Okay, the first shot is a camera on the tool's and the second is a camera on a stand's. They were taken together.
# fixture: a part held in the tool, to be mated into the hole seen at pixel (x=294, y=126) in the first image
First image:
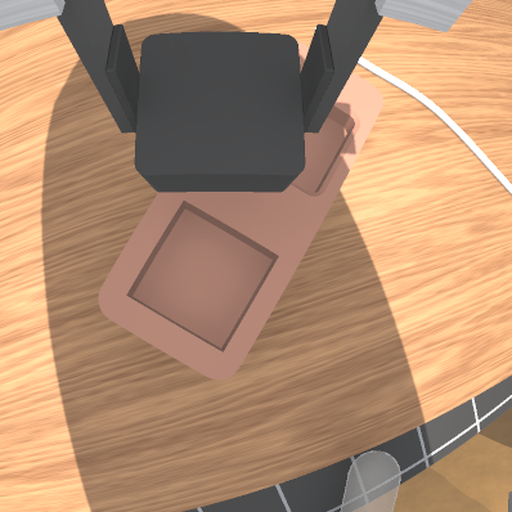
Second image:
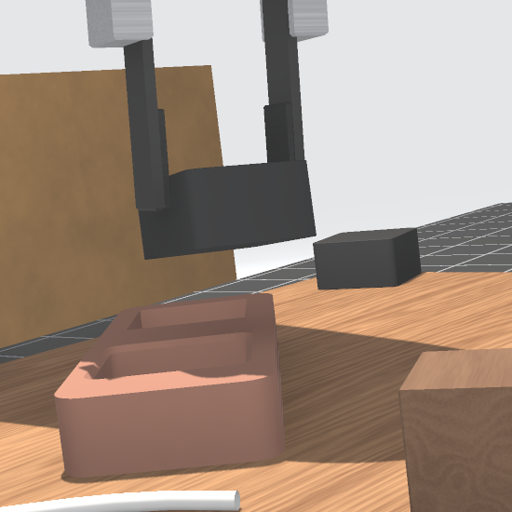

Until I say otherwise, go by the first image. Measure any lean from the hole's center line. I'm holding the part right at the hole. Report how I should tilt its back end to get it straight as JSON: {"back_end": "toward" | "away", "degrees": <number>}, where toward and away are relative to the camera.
{"back_end": "away", "degrees": 8}

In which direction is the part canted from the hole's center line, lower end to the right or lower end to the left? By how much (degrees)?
1° right

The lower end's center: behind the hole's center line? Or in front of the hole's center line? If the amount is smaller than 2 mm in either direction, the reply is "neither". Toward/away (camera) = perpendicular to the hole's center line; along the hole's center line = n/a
in front

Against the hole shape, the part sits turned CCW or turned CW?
CCW
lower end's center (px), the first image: [219, 127]
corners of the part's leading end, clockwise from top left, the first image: [155, 72], [284, 72], [288, 193], [151, 193]
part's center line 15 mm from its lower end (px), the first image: [219, 110]
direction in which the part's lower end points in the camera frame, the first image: [0.00, -0.13, 0.99]
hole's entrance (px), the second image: [172, 354]
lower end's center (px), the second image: [228, 248]
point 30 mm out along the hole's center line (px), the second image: [160, 261]
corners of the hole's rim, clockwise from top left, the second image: [110, 347], [246, 332], [244, 362], [88, 378]
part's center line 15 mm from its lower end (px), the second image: [222, 205]
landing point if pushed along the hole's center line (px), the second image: [238, 329]
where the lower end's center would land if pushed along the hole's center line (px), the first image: [216, 158]

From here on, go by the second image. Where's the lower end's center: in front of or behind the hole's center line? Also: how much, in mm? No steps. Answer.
30 mm behind
